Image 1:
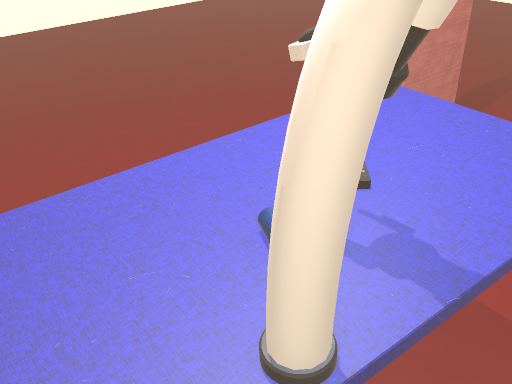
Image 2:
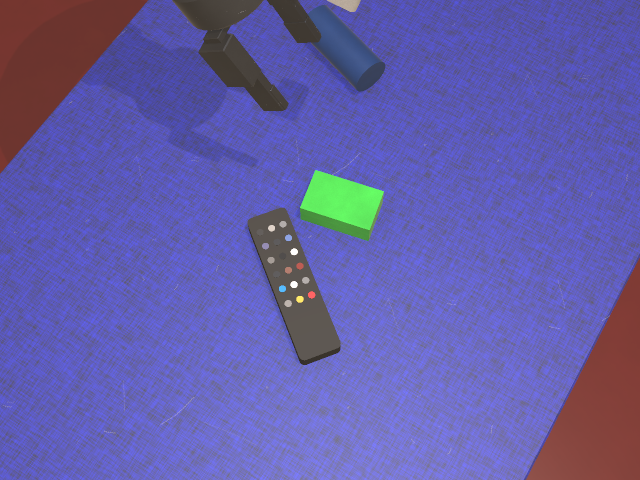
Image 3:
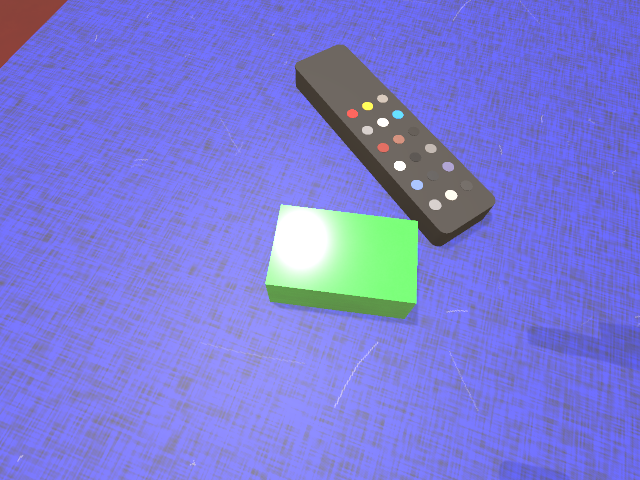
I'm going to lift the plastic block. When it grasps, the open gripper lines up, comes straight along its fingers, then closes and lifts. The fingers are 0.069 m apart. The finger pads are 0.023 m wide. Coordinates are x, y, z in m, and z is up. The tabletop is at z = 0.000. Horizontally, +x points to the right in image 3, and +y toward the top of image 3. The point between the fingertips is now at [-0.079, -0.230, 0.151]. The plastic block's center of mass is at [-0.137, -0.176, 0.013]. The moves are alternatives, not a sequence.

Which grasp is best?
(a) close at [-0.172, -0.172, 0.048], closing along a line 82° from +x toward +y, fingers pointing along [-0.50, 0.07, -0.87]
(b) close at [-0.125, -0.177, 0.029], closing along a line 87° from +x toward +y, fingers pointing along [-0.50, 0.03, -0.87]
(b)
